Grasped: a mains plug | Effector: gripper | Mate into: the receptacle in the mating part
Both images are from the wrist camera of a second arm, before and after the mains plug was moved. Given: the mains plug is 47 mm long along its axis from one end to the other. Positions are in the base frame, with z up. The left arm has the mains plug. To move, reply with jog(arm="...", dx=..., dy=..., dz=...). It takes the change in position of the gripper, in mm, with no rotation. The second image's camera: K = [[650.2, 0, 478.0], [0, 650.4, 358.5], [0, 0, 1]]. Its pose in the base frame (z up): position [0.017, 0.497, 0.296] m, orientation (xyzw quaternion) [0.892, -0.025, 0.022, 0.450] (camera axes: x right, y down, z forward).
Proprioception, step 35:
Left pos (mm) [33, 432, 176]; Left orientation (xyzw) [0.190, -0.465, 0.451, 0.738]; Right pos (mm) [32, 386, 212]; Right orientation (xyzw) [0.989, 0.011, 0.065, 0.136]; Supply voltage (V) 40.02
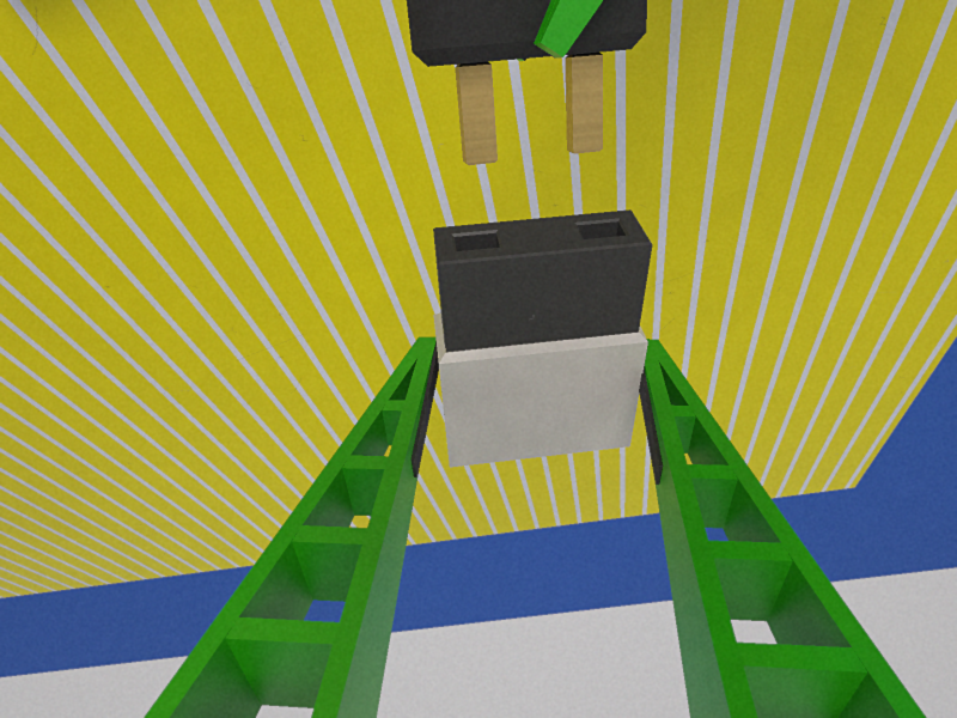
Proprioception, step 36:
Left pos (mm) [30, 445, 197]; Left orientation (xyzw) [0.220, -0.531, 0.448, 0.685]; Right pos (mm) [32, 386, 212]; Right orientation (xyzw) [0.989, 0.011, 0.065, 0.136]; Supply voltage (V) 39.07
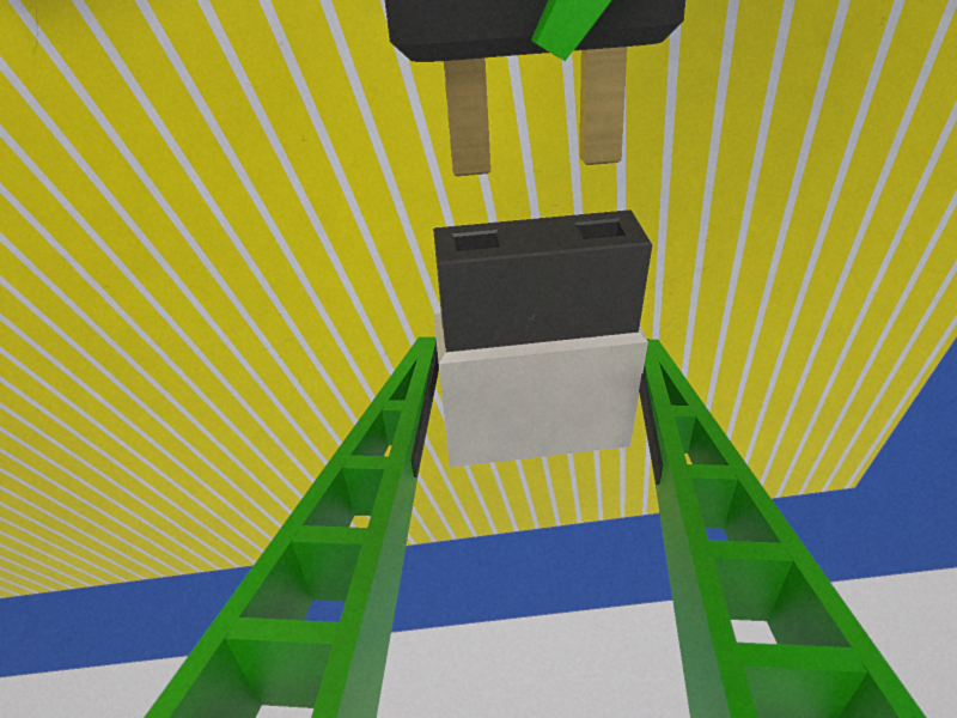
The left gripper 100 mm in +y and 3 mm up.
jog(arm="left", dx=0, dy=100, dz=3)
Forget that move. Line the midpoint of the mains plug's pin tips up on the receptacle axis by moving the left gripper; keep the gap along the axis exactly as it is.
jog(arm="left", dx=0, dy=1, dz=5)
